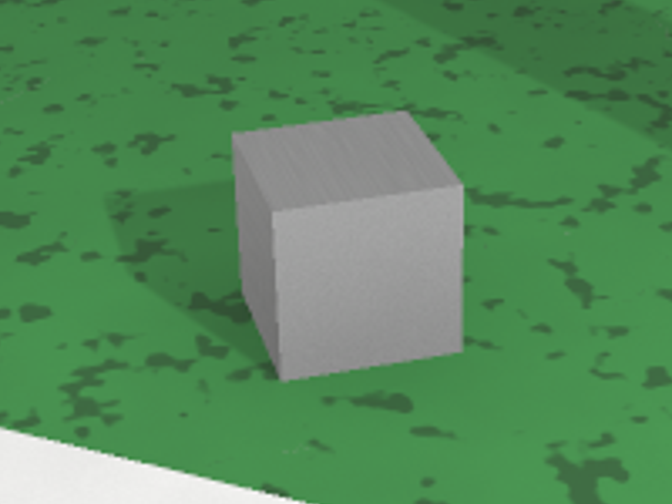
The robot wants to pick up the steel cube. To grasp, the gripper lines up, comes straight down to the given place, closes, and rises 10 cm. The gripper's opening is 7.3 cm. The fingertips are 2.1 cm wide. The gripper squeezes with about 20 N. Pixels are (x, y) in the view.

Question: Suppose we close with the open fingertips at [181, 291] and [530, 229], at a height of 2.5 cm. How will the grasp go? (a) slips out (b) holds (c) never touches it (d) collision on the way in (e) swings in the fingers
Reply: b
